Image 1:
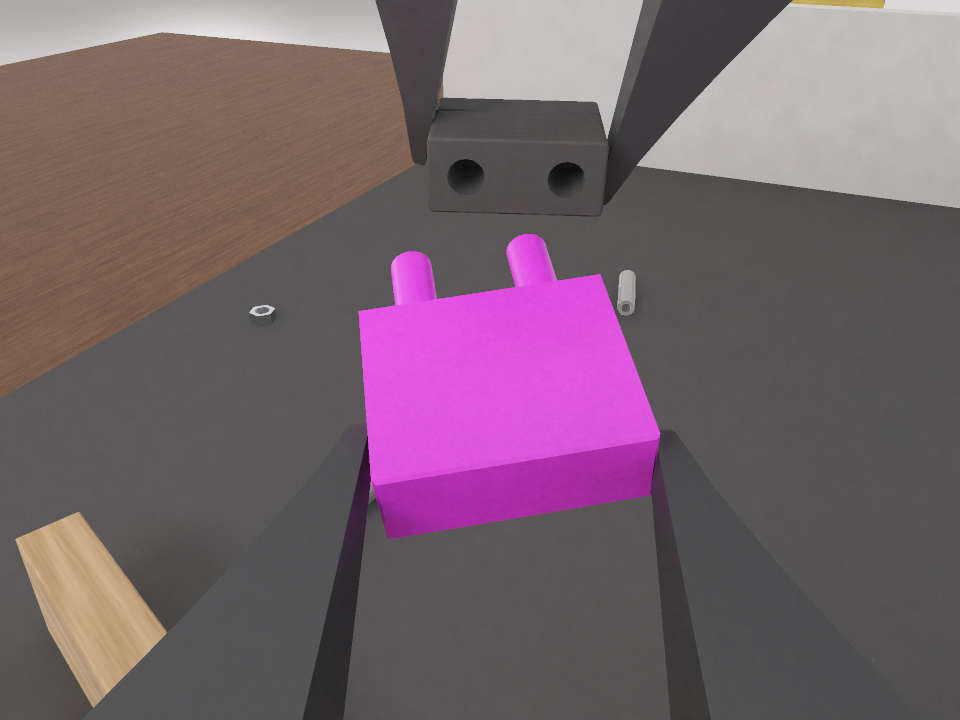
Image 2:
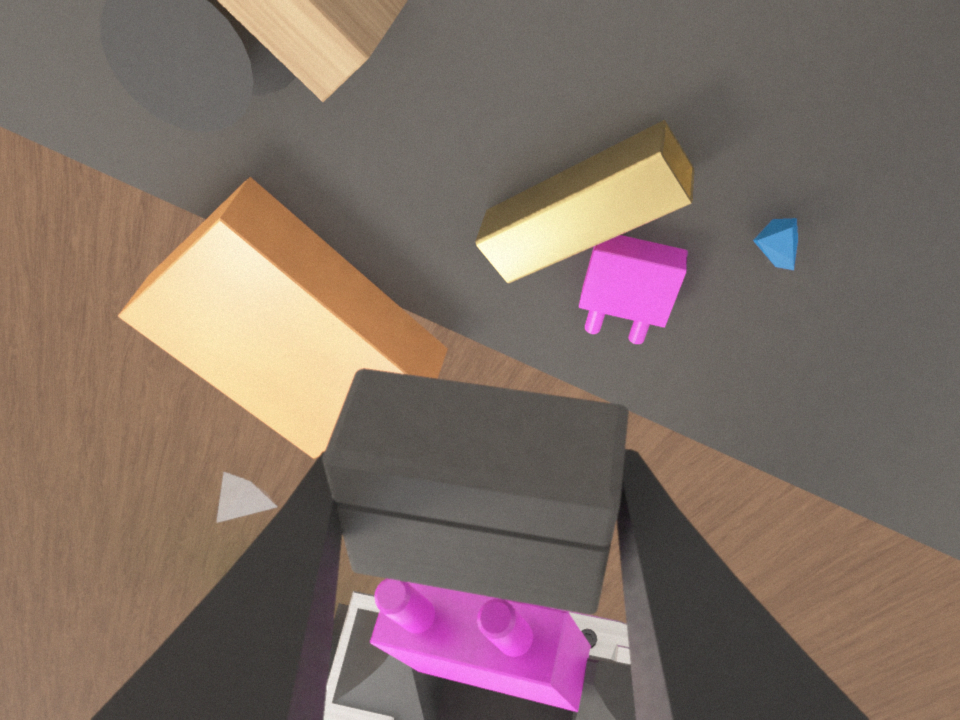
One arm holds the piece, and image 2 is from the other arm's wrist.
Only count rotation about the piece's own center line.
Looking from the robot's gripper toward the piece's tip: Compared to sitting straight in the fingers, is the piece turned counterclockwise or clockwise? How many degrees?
3° counterclockwise

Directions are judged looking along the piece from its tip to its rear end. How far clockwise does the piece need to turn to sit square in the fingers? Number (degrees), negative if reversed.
-3
